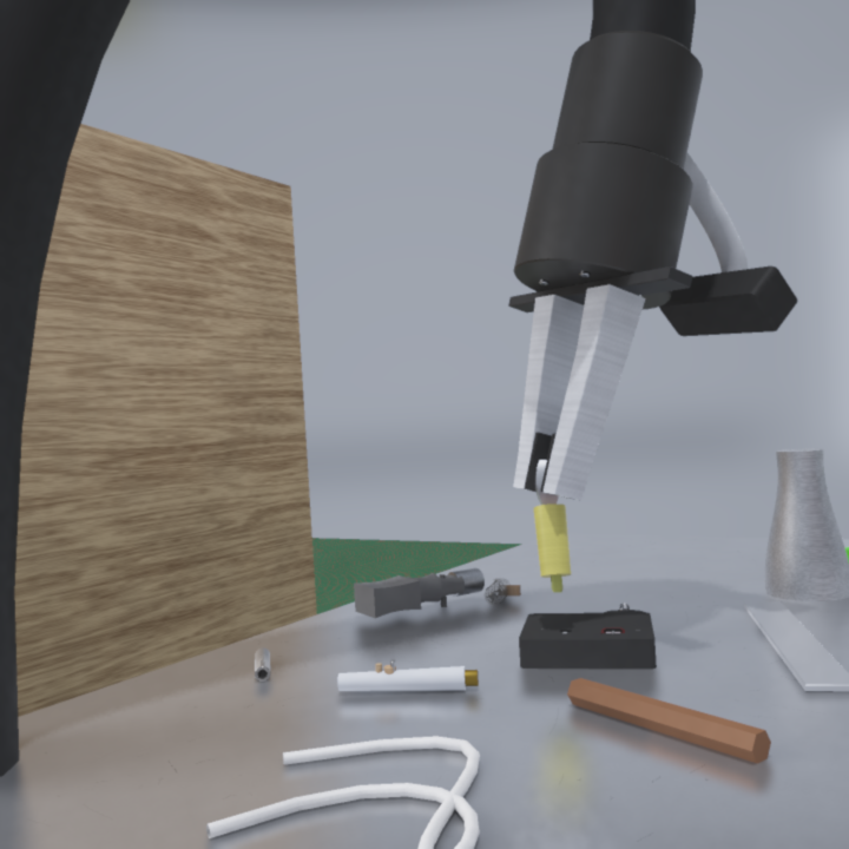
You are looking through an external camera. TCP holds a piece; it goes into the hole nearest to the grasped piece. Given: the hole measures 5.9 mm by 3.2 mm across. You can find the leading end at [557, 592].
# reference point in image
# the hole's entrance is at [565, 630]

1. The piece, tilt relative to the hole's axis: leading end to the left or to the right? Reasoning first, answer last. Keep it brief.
Leading end at [557, 592]
50 mm back along its center line: [547, 490]
If it were straight, that would be at [551, 487]
The difference has a component of 3.9 px to the left
At about 2.08 px/mm, that's 3.9 / 2.08 = 1.9 mm
Its rear end leans asin(1.9 / 50) = 2° that way, so its leading end points to the right
So: right
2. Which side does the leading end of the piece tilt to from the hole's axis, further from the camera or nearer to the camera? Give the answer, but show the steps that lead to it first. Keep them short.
If it were straight, the piece would be seen about 78° from end-on
It's seen about 96° from end-on
Its rear end leans 96 - 78 = 18° further from the camera, so its leading end points nearer to the camera
So: nearer
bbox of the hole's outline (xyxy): [559, 630, 571, 631]
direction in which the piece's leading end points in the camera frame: [0.05, 0.95, -0.30]
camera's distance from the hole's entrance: 42.2 cm
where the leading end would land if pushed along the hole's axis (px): [560, 631]
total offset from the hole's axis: 2.7 mm
